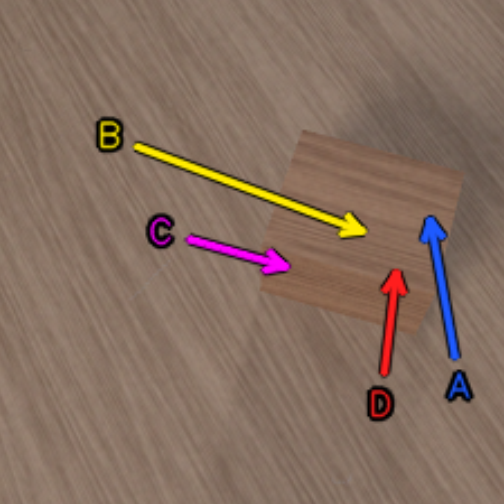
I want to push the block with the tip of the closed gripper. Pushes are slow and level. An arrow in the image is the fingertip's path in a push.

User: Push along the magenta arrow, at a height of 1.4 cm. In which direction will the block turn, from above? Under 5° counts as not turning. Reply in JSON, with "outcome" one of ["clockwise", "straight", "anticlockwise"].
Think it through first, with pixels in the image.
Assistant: The push goes from [190, 239] to [285, 266].
In the image, it goes mostly right.
The center of mass is at [359, 233].
The push's line passes below the center of mass.
Pushing right, below the center of mass, turns it counterclockwise.
Answer: {"outcome": "anticlockwise"}
